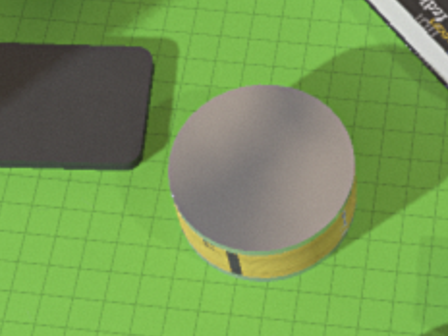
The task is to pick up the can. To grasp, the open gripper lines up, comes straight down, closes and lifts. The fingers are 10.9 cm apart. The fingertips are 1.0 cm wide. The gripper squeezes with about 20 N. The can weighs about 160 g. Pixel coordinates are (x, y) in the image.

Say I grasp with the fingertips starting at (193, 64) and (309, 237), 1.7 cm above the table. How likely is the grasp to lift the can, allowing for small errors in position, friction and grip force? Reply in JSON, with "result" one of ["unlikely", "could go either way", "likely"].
{"result": "unlikely"}
